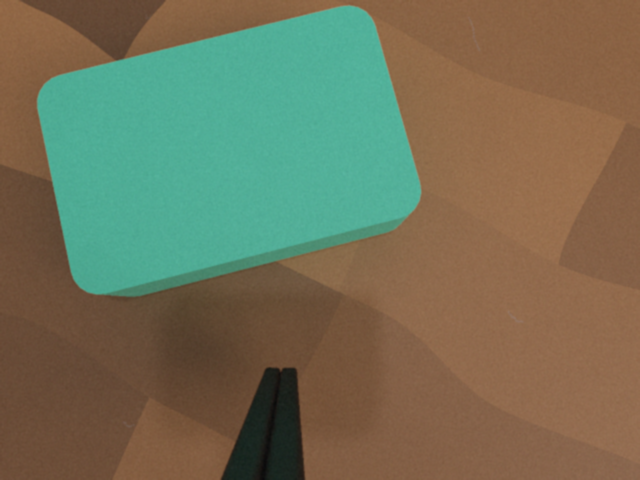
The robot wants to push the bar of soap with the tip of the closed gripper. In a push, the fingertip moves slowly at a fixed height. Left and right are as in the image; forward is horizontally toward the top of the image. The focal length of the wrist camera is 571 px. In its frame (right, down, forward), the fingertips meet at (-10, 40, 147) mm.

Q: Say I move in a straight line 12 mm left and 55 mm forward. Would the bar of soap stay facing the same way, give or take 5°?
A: Yes

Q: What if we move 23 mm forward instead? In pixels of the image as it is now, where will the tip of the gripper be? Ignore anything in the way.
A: (282, 304)

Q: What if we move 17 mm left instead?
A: (215, 392)
